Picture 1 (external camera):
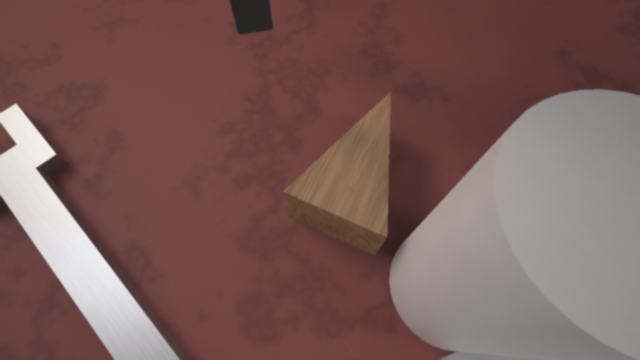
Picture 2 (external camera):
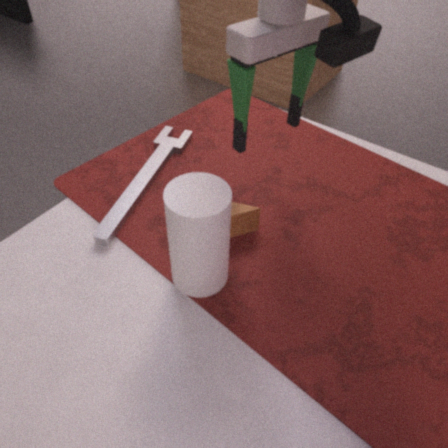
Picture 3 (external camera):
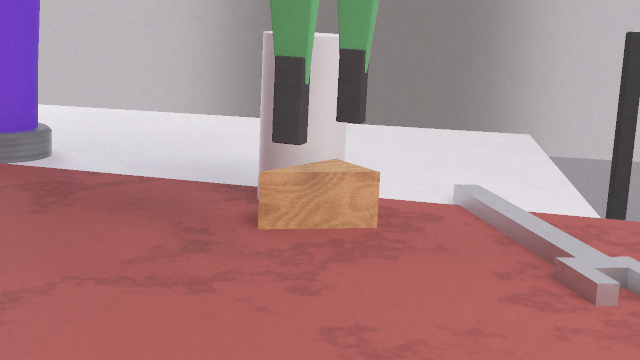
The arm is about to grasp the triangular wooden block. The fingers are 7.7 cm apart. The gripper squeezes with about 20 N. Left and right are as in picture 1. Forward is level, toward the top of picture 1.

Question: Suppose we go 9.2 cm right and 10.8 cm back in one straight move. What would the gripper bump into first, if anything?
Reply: The cylinder
